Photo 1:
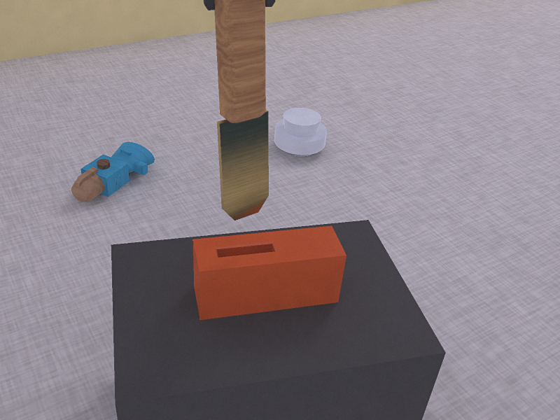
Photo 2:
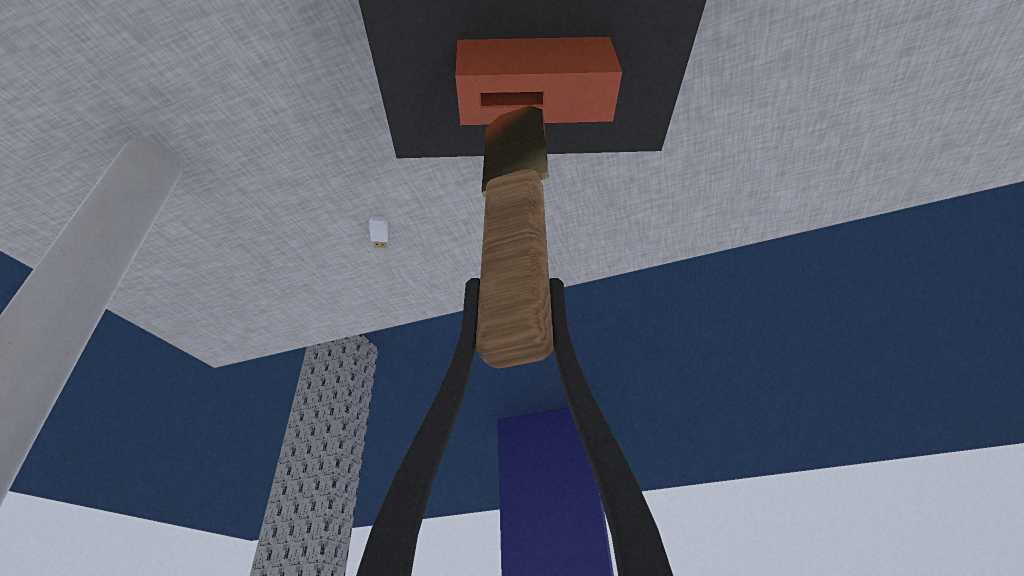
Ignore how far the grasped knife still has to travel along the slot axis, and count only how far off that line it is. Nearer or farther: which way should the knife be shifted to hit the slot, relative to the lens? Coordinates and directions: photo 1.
Nearer
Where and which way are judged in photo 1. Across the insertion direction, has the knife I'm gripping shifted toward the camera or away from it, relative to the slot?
It has shifted away from the camera.
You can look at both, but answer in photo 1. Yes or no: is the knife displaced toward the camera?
No
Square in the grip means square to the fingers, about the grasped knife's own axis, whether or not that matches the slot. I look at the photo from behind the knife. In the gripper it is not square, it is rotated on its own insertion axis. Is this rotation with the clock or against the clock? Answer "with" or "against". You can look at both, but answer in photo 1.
against
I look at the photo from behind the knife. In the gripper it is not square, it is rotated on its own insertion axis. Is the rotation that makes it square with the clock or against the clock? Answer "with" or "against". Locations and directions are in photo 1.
with
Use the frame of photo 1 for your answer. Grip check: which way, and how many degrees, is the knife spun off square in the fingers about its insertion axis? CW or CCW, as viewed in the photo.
CCW 20°
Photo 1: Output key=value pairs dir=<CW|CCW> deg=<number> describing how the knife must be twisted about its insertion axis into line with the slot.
dir=CW deg=20
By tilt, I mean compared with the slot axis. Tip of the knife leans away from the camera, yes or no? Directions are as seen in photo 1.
No
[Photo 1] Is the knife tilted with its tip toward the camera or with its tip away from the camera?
It's tilted 3° with its tip toward the camera.
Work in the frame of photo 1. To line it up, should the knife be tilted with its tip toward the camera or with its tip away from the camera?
Tilt it 3° with its tip away from the camera.
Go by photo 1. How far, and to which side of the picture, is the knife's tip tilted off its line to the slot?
4° to the right
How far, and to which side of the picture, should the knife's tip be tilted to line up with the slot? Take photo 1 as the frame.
4° to the left
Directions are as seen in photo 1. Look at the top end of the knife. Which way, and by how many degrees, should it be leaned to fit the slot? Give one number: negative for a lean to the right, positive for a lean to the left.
-4°
